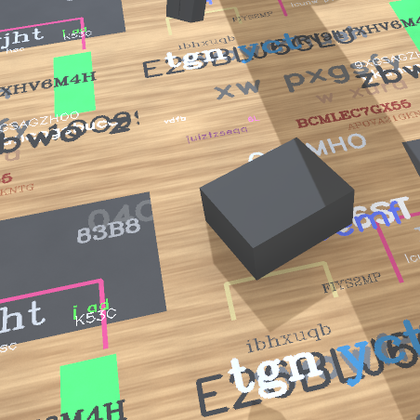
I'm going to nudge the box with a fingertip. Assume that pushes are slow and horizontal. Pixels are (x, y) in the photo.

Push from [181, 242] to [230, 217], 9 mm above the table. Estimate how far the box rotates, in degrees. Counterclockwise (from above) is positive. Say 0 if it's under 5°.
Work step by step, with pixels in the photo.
In the photo, it goes mostly right.
The center of mass is at [277, 205]. Projected to the push's height, it's at [278, 212].
The push's line passes above the center of mass.
Pushing right, above the center of mass, turns it clockwise.
Answer: -17
